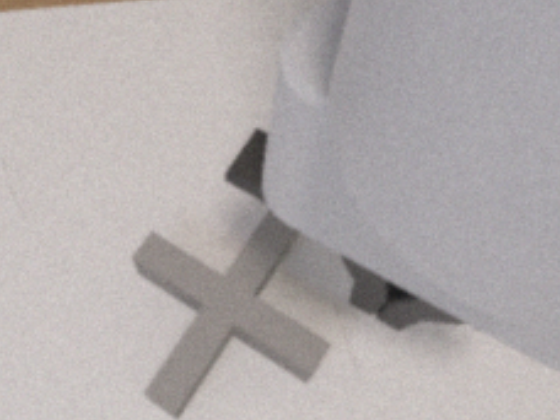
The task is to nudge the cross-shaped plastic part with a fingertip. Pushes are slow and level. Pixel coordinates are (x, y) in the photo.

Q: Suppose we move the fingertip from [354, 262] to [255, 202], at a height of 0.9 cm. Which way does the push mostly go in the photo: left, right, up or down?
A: left

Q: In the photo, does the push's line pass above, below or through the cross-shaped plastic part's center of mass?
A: Above it

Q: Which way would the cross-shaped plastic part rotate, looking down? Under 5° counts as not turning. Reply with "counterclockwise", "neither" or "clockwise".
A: counterclockwise
